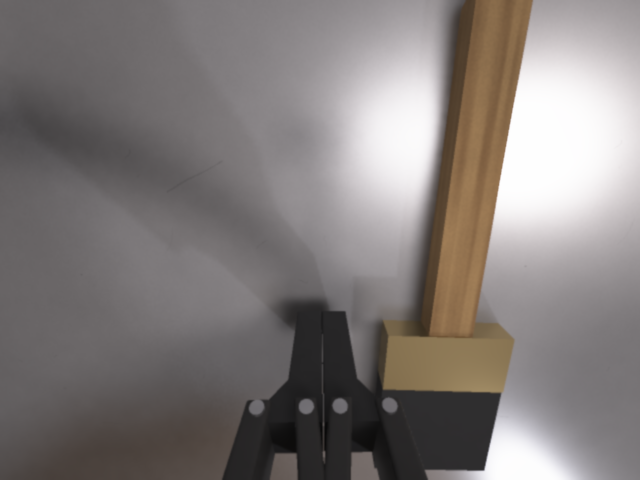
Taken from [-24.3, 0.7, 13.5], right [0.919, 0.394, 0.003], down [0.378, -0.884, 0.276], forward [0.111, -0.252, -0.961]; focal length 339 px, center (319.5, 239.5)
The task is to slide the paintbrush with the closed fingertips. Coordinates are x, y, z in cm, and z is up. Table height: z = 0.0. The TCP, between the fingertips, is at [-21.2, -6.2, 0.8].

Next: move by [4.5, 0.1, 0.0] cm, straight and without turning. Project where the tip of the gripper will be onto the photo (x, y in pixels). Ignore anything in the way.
[417, 362]

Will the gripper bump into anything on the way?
Yes
